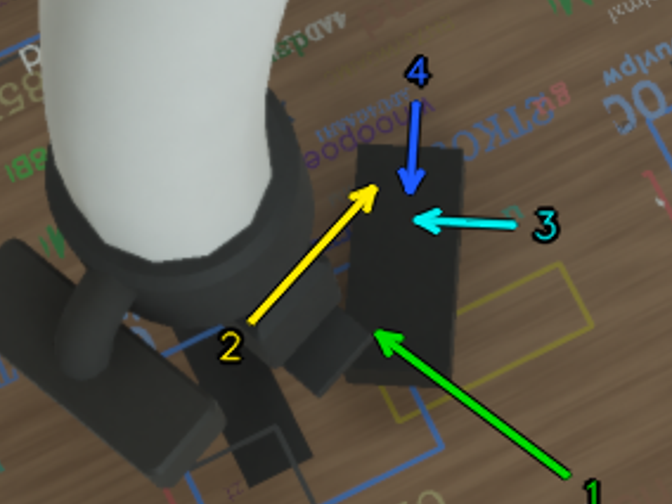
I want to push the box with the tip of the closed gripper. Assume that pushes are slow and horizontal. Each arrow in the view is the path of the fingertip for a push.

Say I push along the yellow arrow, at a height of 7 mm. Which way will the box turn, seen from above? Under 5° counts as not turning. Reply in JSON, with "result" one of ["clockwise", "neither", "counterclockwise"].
{"result": "clockwise"}
